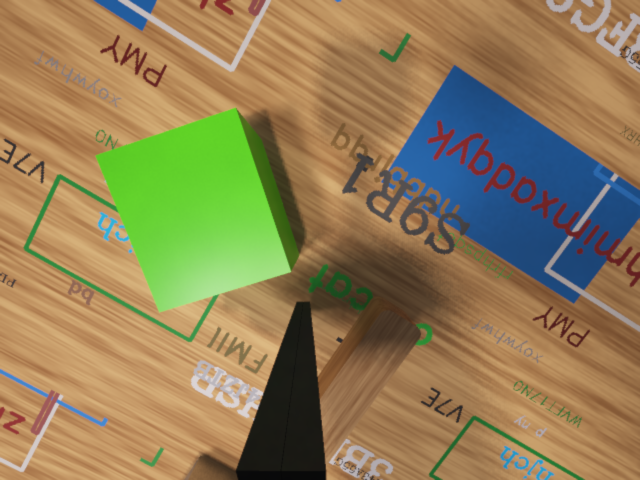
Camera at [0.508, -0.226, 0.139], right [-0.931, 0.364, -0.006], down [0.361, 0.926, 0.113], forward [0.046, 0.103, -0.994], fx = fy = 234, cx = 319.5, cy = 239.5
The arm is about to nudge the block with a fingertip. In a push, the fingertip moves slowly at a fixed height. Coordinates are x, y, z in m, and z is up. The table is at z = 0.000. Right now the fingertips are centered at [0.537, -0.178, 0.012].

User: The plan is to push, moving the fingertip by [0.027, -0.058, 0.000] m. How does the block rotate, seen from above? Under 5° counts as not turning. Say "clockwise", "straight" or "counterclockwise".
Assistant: clockwise

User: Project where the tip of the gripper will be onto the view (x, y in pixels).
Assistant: [218, 233]
